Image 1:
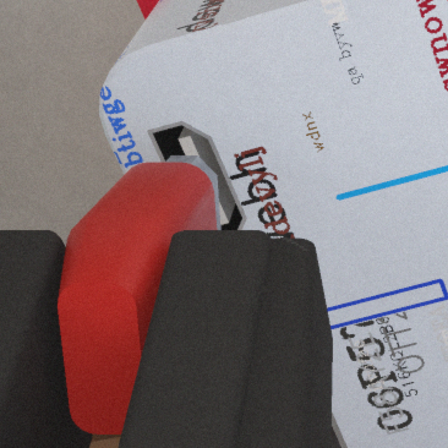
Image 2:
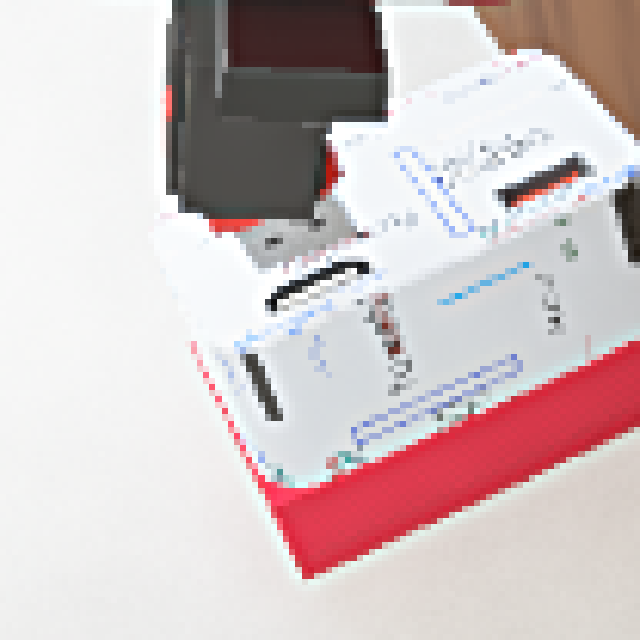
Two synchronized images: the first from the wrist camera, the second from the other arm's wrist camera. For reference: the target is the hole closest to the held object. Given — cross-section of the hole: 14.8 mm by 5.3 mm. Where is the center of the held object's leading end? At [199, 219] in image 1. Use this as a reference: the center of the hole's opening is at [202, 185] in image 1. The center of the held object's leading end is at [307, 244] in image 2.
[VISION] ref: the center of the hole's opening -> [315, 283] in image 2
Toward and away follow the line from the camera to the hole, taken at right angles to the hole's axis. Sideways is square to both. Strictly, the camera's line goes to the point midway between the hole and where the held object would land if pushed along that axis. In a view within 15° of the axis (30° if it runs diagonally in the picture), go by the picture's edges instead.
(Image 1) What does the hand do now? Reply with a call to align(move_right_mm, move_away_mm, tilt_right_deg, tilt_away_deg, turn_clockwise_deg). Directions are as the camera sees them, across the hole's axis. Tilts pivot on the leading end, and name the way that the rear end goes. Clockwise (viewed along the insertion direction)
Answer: align(-0.9, -0.3, 6, 7, -16)
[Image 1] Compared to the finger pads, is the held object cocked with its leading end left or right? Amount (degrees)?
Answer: 0°
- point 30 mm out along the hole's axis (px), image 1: [130, 365]
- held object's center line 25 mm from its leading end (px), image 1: [118, 337]
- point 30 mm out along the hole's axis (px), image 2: [248, 101]
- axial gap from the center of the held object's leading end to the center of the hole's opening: 6 mm
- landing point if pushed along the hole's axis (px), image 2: [320, 279]
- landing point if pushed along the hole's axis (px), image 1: [210, 190]
